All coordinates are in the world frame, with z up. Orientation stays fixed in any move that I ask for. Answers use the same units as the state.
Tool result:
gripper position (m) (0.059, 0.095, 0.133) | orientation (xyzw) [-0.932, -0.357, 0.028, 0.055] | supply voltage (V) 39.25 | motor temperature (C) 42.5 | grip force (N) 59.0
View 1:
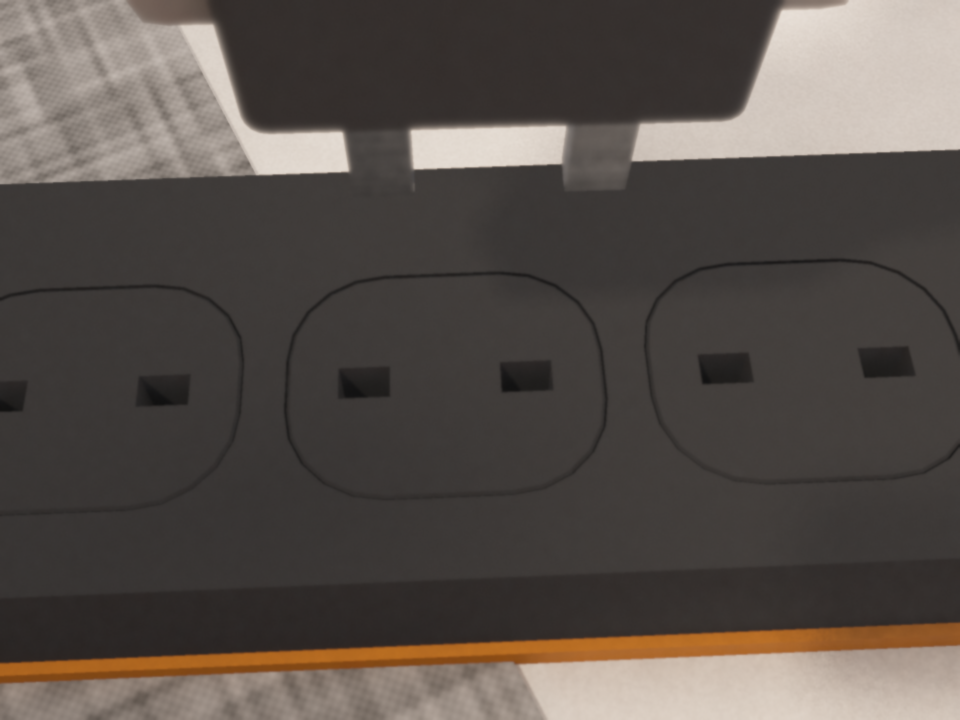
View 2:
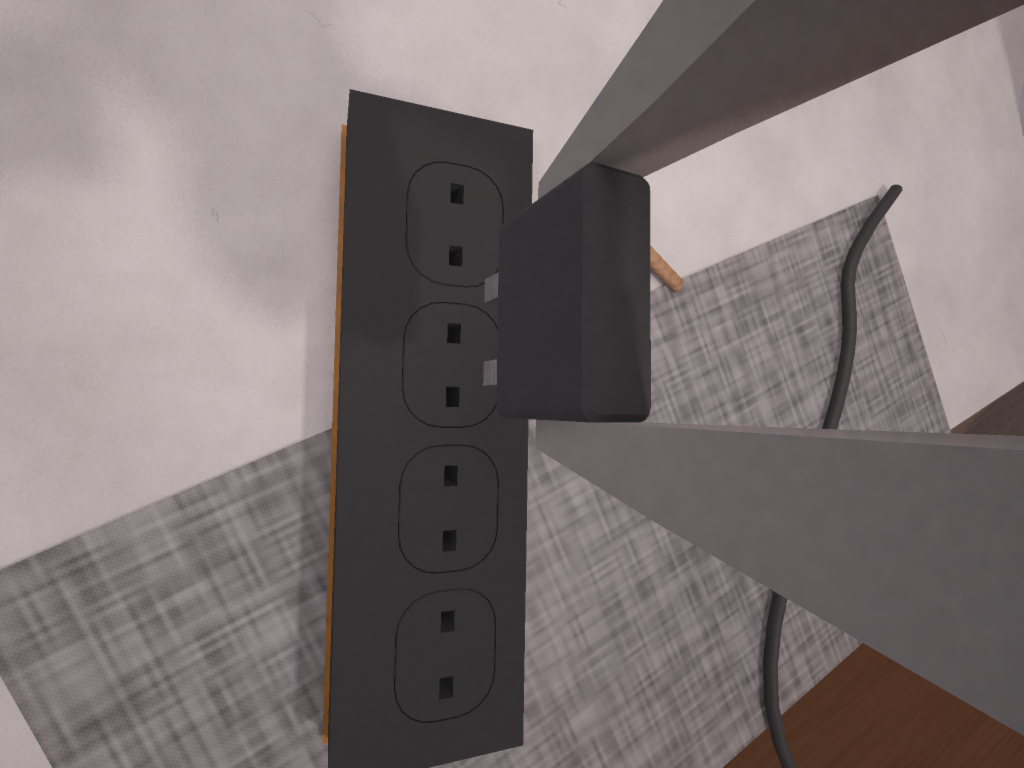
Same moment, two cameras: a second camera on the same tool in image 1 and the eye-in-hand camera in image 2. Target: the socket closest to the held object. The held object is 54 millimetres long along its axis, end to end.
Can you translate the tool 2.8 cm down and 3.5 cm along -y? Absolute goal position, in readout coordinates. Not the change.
(0.059, 0.060, 0.105)
